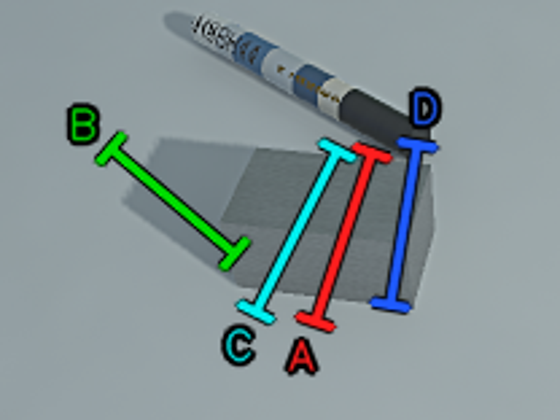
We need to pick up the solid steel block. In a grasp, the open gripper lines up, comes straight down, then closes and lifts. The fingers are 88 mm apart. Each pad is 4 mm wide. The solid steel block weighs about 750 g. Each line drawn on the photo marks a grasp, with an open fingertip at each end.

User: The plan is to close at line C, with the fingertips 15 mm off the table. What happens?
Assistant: It's held firmly, and lifts cleanly.
